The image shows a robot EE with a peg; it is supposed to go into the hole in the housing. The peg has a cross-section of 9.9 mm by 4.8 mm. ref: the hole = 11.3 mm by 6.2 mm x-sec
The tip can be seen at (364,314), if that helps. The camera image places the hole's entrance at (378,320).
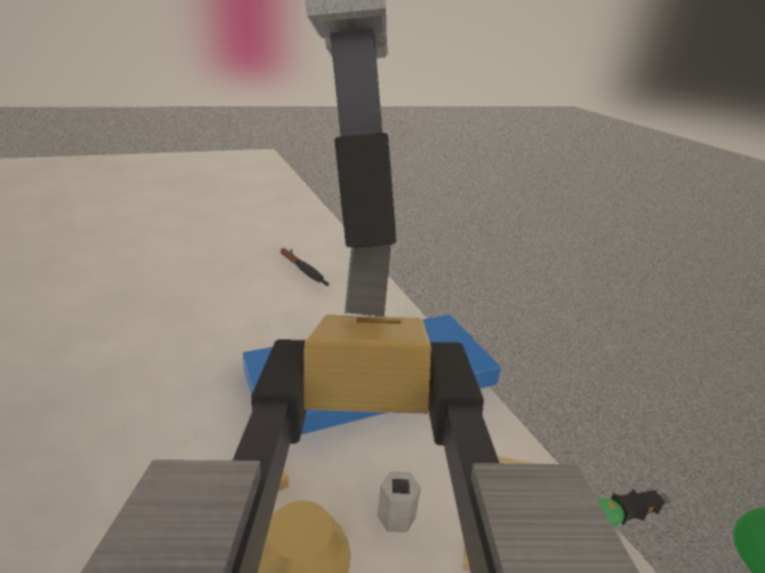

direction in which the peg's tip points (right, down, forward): [-0.09, 0.99, -0.08]
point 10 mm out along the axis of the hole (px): (379,282)
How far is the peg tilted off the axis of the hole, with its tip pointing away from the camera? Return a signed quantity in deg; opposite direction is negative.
-12
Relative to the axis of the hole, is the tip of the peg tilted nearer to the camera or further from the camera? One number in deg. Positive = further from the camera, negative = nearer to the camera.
-12
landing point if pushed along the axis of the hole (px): (364,319)
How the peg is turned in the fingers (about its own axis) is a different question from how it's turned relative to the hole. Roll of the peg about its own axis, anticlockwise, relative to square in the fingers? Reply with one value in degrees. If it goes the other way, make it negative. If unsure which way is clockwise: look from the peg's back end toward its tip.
11
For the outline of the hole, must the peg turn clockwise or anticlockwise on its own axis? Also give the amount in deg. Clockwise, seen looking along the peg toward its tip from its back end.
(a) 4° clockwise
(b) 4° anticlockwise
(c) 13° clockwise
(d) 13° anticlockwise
c
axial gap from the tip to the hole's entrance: 0.0011 m
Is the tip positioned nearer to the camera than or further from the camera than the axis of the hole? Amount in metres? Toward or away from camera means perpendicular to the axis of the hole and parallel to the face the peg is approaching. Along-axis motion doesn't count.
0.0019 m further
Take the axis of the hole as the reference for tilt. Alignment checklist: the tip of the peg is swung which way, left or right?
left
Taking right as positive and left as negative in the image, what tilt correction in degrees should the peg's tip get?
4°
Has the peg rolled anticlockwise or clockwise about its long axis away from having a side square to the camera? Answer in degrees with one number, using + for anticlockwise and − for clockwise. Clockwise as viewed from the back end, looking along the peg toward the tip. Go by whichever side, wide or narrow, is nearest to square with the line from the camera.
10
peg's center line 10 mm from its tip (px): (367,276)
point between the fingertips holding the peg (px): (372,237)
